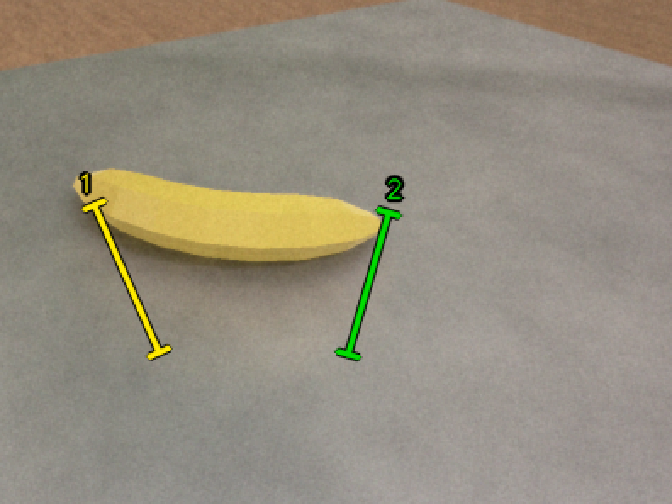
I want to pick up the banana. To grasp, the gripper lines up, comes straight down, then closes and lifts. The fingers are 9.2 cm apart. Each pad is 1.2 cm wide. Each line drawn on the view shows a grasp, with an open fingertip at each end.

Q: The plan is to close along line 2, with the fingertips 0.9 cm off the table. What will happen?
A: It slips out of the fingers as they lift.
